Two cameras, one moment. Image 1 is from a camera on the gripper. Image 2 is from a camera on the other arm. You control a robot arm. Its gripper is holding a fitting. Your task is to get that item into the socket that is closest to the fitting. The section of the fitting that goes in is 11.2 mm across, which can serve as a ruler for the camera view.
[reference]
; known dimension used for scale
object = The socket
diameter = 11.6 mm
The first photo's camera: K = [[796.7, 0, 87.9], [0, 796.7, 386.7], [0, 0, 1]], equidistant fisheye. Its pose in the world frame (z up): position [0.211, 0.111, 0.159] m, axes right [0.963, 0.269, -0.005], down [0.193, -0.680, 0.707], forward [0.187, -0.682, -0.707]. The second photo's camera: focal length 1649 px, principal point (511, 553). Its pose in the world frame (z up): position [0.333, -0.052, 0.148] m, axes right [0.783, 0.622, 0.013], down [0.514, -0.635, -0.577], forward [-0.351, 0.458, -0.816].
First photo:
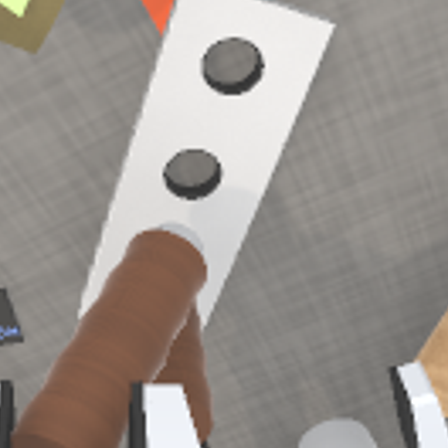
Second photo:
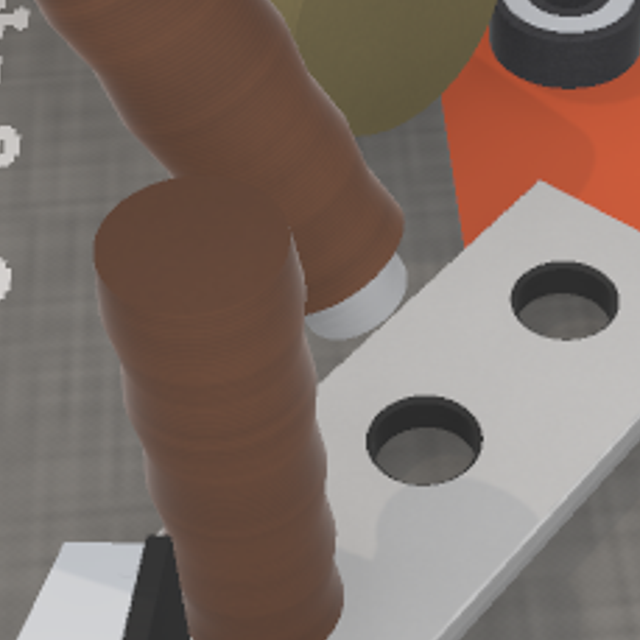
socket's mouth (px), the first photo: (192, 174)
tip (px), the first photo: (178, 244)
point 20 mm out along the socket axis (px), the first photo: (203, 224)
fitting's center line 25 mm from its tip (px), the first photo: (129, 328)
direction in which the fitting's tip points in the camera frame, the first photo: [0.41, -0.71, 0.57]
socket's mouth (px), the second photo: (424, 439)
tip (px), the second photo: (358, 299)
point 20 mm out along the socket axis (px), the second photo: (418, 313)
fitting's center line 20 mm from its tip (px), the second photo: (255, 146)
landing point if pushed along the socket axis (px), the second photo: (371, 444)
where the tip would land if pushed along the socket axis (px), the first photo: (169, 185)
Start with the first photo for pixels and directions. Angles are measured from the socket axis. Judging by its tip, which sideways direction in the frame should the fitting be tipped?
Left
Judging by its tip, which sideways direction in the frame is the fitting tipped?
Right
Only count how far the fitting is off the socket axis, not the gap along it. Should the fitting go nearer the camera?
Yes
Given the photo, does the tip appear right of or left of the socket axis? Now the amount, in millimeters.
5.5 mm left
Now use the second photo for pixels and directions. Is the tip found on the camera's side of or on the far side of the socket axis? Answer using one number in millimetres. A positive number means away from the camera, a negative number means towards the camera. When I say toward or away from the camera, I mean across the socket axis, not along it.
-0.2
